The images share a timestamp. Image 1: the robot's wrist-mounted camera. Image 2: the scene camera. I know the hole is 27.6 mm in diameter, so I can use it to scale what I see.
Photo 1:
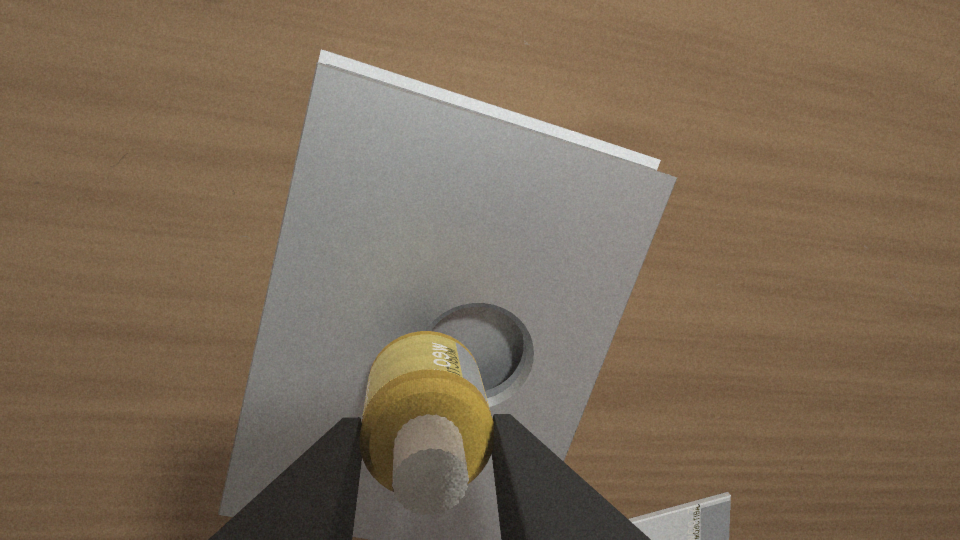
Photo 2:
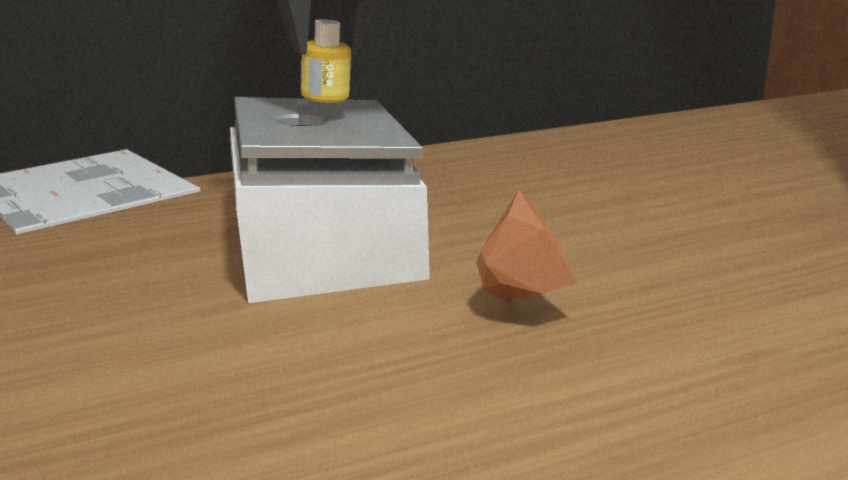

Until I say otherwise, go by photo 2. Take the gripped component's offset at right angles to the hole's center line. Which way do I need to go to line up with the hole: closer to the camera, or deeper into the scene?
Closer to the camera.
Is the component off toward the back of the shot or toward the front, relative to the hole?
Toward the back
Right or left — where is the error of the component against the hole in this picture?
Right
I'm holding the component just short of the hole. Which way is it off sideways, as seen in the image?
Right.
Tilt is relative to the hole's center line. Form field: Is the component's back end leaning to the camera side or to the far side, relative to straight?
The back end leans 4° to the camera side.
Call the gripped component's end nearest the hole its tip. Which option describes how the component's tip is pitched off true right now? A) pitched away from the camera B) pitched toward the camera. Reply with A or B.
A
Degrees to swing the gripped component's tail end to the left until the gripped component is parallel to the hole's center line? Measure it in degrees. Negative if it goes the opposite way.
0
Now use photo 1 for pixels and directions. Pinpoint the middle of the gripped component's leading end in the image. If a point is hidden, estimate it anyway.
[424, 379]
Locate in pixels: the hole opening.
[476, 357]
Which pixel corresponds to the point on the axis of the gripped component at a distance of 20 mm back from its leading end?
[427, 420]
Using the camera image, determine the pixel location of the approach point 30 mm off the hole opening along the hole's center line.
[488, 420]
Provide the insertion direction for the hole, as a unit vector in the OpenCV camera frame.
[-0.11, -0.31, 0.94]
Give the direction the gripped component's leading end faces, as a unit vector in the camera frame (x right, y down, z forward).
[-0.13, -0.25, 0.96]
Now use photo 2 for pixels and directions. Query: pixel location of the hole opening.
[301, 119]
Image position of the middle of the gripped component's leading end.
[324, 97]
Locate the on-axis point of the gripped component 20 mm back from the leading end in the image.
[326, 61]
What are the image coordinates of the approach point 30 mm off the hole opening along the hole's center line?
[302, 65]
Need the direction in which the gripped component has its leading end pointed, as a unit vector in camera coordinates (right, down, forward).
[-0.08, 0.91, 0.40]
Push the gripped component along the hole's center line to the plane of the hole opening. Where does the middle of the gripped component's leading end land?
[324, 119]
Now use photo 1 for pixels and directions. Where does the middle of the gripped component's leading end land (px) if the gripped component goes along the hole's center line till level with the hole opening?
[424, 357]
